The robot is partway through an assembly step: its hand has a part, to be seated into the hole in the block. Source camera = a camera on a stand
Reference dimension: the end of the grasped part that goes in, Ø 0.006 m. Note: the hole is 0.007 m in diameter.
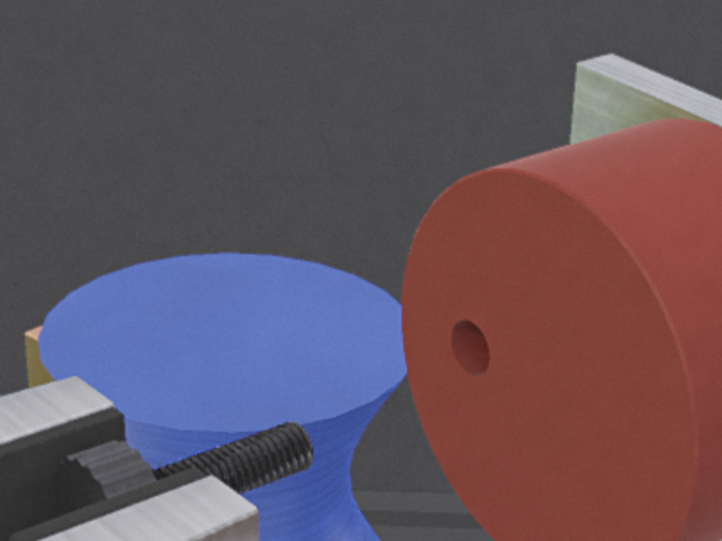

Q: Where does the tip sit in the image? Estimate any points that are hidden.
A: (299, 445)
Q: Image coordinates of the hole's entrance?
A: (470, 348)
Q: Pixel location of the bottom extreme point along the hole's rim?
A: (480, 375)
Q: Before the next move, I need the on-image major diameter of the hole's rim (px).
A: 59
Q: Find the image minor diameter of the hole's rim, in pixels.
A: 35
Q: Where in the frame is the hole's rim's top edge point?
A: (460, 320)
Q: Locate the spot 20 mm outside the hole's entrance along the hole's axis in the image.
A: (335, 396)
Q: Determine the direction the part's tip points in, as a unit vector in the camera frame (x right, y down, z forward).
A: [0.77, -0.31, 0.57]
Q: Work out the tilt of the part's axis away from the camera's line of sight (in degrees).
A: 60
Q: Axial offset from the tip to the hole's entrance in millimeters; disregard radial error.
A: 25 mm
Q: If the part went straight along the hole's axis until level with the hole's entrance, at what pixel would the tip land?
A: (466, 382)
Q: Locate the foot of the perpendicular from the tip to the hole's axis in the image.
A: (301, 408)
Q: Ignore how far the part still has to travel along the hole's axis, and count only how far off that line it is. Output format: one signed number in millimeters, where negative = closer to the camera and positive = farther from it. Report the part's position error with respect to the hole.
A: 3
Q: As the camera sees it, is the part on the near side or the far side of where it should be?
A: the far side
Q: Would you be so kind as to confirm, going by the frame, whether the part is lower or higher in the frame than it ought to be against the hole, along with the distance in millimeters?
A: Lower, 4 mm
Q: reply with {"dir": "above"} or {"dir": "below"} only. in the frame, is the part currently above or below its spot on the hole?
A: {"dir": "below"}
